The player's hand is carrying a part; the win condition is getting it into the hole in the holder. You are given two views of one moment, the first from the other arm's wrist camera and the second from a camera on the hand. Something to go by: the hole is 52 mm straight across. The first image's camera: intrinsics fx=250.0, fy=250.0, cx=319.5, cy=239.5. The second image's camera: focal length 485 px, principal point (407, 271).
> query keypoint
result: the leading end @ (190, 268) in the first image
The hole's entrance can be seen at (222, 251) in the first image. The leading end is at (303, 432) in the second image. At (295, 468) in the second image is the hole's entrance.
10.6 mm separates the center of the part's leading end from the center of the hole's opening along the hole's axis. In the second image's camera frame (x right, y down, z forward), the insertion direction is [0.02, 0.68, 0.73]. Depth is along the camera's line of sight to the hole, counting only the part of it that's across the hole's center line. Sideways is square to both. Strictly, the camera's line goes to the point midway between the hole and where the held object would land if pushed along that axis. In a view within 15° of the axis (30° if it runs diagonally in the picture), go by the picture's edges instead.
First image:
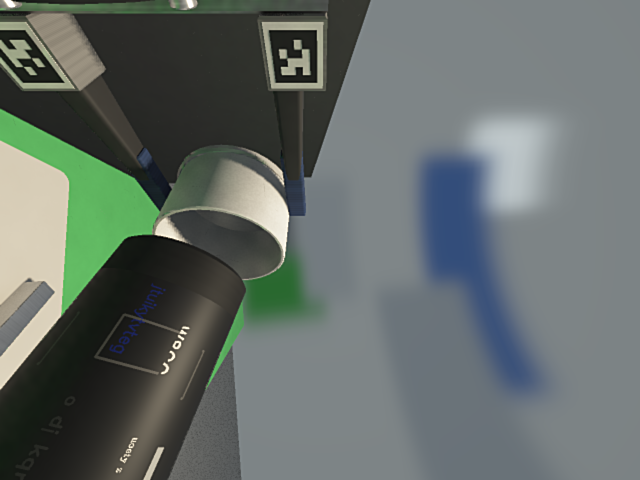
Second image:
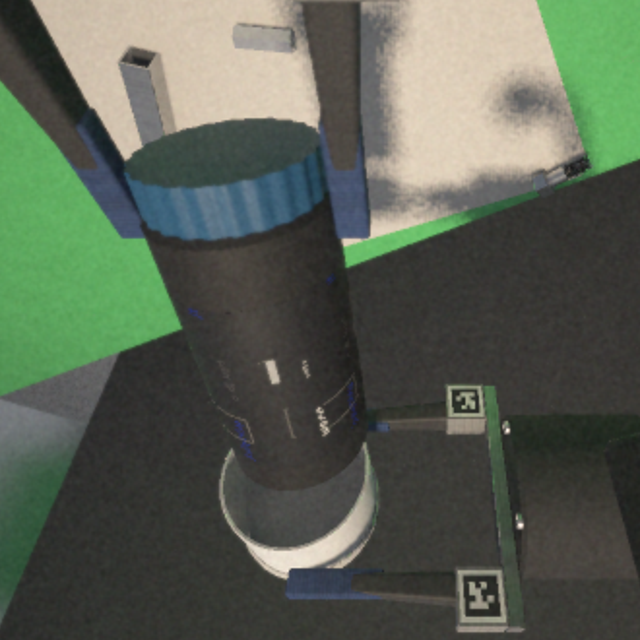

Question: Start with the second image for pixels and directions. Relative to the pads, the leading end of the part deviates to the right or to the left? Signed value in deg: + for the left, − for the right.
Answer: -3

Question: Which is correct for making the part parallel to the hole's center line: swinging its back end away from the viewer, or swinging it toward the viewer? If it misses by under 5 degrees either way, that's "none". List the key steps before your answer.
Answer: If it were straight, the part would be seen about 27° from end-on
It's seen about 39° from end-on
Its back end leans 39 - 27 = 12° away from the viewer, so its leading end points toward the viewer
Final answer: Toward

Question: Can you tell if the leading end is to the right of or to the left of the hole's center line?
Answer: Right

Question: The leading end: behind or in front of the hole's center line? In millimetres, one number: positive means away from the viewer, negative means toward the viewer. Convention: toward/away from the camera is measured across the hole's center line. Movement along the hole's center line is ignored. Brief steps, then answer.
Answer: The second image: leading end at (303, 432), hole at (295, 468)
The first image: leading end at (190, 268), hole at (222, 251)
Let g be the gap along the axis, d the offset away from the second image's camera, and s the offset to the right in the second image
s ≈ 7.6 mm
In the second image it looks 9.7 mm out along the axis: 0.41 g + 0.91 d - 0.04 s = 9.7
In the first image it looks 9.5 mm out along the axis: 0.85 g + 0.44 d - 0.3 s = 9.5
Solving: g = 10.7 mm, d = 6.2 mm
Final answer: 6.2

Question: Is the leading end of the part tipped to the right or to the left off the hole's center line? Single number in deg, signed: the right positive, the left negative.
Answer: -5
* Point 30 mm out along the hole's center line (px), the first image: (202, 318)
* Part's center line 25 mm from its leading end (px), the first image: (153, 330)
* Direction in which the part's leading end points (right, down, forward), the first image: [0.21, -0.80, 0.57]
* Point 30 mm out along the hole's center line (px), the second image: (278, 433)
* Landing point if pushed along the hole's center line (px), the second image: (308, 444)
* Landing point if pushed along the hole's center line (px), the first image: (198, 246)
